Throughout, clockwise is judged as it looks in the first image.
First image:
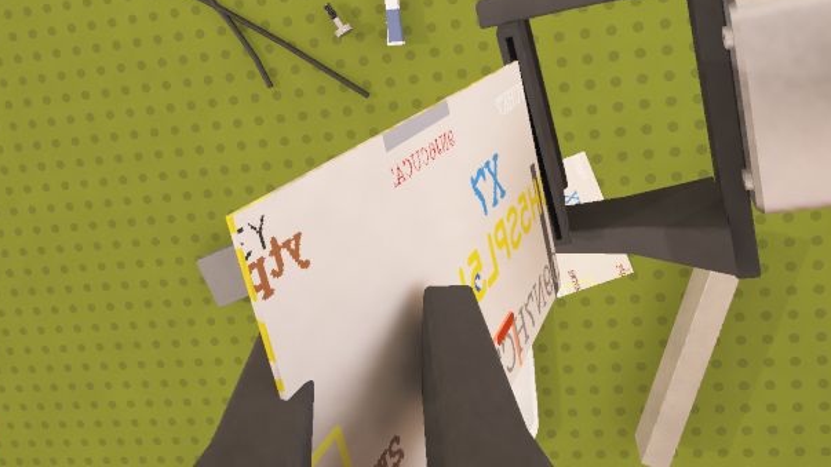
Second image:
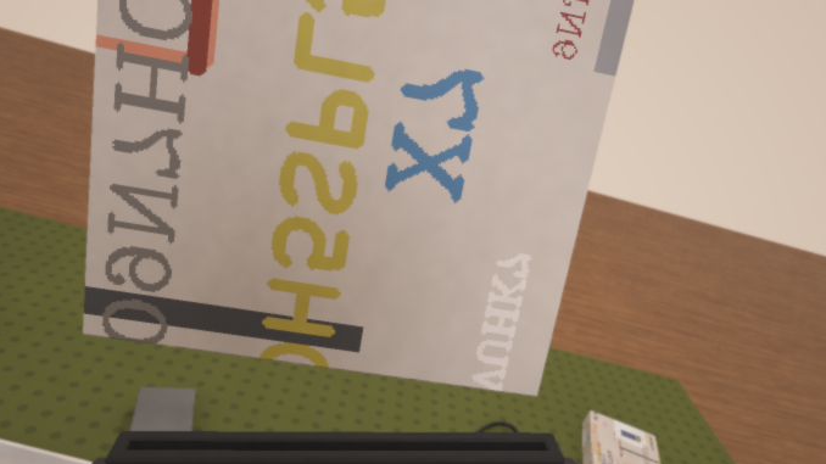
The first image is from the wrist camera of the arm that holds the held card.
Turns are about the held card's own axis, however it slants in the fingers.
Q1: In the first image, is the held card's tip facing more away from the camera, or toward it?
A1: Away
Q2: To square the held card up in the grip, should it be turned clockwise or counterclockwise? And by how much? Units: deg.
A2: Clockwise, 17 degrees
